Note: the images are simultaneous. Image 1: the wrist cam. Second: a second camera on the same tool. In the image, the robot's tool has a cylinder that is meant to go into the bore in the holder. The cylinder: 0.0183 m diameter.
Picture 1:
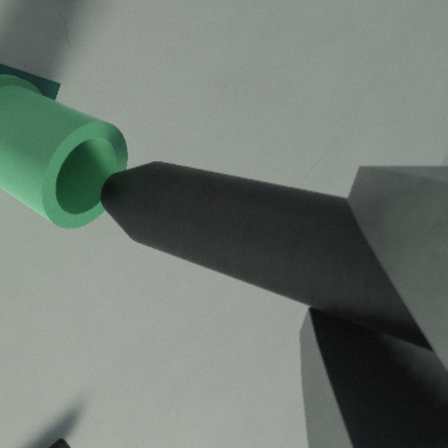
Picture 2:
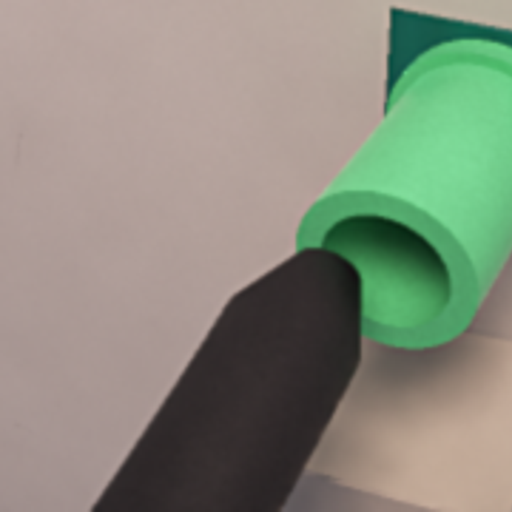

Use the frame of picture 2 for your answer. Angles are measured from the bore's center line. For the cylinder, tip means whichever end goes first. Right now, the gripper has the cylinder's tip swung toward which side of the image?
Left
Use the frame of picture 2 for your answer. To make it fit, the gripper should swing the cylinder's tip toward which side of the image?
Right
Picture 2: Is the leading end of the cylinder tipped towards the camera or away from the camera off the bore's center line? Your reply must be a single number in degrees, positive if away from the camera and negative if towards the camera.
-8
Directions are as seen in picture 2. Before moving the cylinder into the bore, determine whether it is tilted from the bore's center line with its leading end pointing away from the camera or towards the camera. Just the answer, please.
Towards
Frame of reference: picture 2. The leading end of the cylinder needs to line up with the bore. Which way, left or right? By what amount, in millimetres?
Right, 6.0 mm
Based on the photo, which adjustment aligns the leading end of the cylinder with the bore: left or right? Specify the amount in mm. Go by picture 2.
Right, 6.0 mm
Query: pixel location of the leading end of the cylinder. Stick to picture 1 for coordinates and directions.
(115, 192)
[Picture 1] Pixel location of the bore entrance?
(87, 177)
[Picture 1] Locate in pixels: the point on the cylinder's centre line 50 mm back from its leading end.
(340, 256)
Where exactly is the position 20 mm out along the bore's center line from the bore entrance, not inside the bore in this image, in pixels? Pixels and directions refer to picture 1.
(152, 212)
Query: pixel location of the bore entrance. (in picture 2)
(384, 272)
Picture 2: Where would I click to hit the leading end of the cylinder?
(327, 272)
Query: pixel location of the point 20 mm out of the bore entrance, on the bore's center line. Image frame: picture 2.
(311, 369)
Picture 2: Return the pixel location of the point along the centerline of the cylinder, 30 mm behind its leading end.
(221, 456)
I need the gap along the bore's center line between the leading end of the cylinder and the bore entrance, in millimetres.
4.8 mm
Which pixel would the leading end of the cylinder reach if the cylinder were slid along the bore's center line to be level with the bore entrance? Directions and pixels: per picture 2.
(344, 251)
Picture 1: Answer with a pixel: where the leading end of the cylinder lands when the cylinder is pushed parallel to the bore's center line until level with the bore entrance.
(101, 185)
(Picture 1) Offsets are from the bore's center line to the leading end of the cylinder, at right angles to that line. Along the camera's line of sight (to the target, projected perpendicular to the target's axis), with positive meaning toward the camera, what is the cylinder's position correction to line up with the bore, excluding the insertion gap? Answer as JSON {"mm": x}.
{"mm": 6.1}
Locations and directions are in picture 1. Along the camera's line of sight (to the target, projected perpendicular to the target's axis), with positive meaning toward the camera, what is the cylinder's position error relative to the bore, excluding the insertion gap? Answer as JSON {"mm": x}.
{"mm": -6.1}
